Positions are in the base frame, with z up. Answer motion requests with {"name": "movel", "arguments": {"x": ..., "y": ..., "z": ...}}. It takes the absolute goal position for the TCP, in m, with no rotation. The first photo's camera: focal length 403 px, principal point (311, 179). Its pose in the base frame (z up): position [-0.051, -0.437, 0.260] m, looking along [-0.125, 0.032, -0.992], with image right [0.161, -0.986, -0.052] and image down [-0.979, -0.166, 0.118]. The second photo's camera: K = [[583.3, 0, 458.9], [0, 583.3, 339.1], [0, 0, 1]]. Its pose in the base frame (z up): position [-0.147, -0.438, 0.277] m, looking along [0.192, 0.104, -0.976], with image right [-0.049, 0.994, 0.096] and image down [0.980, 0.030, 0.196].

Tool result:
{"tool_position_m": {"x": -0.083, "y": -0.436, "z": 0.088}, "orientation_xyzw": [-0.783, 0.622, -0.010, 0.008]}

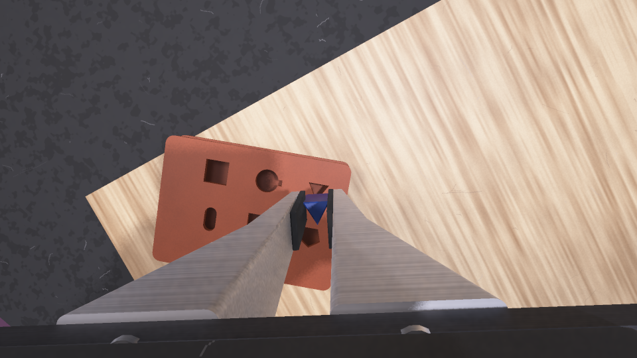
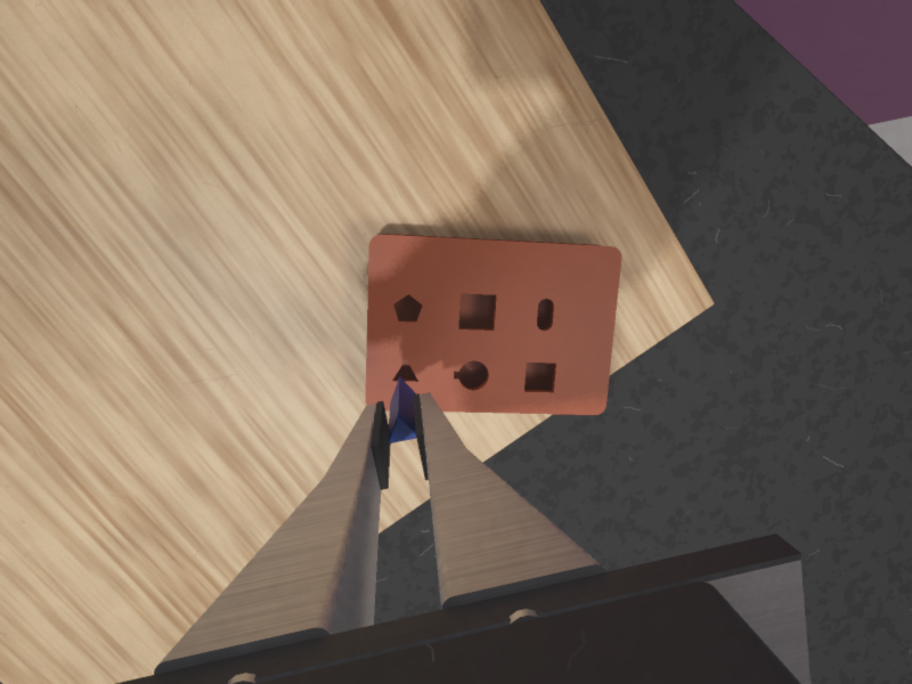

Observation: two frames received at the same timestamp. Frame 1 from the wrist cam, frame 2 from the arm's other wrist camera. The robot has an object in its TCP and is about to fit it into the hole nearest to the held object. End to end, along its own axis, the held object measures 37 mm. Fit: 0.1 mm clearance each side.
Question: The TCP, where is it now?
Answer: {"x": -0.083, "y": -0.436, "z": 0.088}
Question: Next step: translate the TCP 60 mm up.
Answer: {"name": "movel", "arguments": {"x": -0.083, "y": -0.436, "z": 0.148}}
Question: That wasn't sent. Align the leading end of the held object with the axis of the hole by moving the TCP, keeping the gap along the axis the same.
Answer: {"name": "movel", "arguments": {"x": -0.082, "y": -0.435, "z": 0.088}}
